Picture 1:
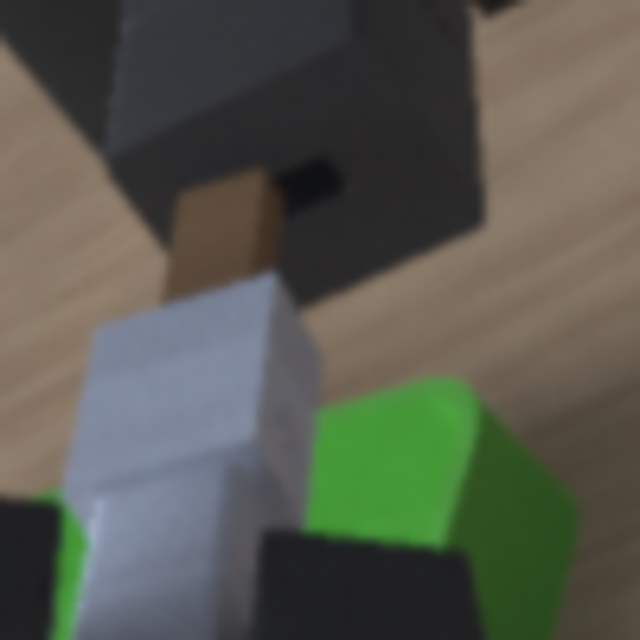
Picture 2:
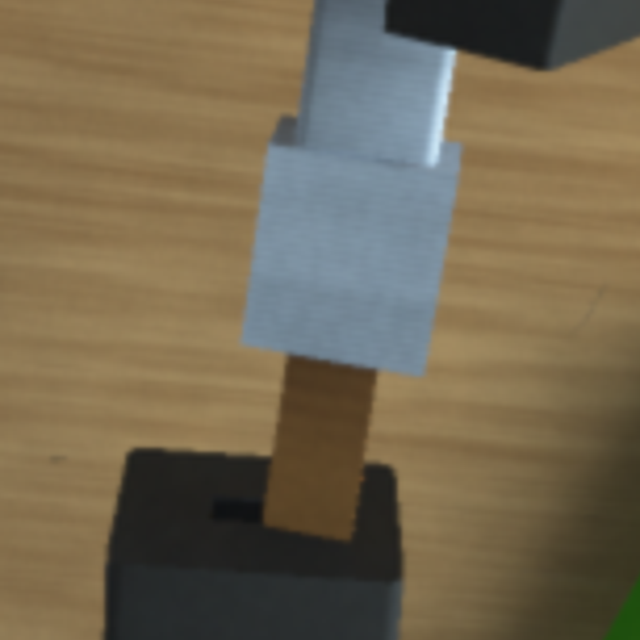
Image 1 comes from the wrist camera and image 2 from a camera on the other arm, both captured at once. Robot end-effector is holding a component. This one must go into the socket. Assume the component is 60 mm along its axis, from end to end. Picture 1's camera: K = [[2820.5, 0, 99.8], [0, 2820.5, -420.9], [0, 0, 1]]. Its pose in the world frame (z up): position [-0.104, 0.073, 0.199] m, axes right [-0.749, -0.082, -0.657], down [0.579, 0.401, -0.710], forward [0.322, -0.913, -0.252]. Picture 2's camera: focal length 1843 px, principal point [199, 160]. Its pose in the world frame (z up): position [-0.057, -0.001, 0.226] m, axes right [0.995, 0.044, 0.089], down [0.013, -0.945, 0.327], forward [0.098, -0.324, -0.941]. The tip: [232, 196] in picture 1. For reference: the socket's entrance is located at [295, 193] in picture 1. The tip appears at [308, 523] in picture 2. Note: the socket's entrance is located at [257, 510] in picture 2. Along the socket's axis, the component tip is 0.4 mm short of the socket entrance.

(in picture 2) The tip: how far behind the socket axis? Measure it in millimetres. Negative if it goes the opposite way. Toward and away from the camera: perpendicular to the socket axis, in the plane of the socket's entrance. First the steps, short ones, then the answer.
Picture 2: tip at [308, 523], socket at [257, 510]
Picture 1: tip at [232, 196], socket at [295, 193]
Let g be the gap along the axis, d the offset away from picture 2's camera, and s the offset to the right in picture 2
s ≈ 3.0 mm
In picture 2 it looks -0.6 mm out along the axis: 0.87 g + 0.49 d - 0.01 s = -0.6
In picture 1 it looks -3.5 mm across the axis (right is positive): 0.52 d - 0.85 s = -3.5
Solving: g = 0.4 mm, d = -1.8 mm
Answer: -1.8
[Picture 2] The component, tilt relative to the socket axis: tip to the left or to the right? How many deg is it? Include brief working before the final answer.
Tip at [308, 523]
30 mm back along its center line: [383, 37]
If it were straight, that would be at [342, 33]
The difference has a component of 41.1 px to the right
At about 18.56 px/mm, that's 41.1 / 18.56 = 2.2 mm
Its tail end leans asin(2.2 / 30) = 4° that way, so its tip points to the left
Answer: 4 degrees left
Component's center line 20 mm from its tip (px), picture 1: [191, 452]
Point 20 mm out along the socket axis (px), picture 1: [288, 438]
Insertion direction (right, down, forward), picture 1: [0.08, -0.40, 0.91]
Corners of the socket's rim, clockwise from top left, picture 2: [214, 496], [303, 502], [302, 524], [211, 518]
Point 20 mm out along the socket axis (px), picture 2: [276, 198]
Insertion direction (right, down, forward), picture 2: [-0.04, 0.95, 0.32]
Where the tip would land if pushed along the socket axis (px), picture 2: [307, 528]
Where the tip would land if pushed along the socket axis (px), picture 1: [232, 192]
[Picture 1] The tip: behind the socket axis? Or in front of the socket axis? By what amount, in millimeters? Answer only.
0.2 mm behind
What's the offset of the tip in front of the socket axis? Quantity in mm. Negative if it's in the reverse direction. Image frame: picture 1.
-0.2
